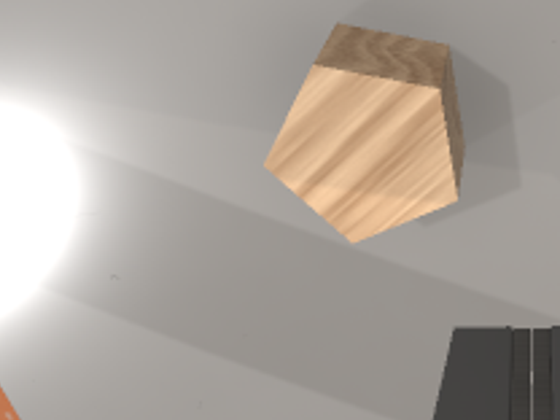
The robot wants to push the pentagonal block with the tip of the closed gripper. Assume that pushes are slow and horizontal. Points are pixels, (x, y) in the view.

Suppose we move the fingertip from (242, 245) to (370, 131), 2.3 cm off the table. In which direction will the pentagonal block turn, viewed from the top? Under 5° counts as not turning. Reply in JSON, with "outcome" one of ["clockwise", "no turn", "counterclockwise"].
{"outcome": "no turn"}
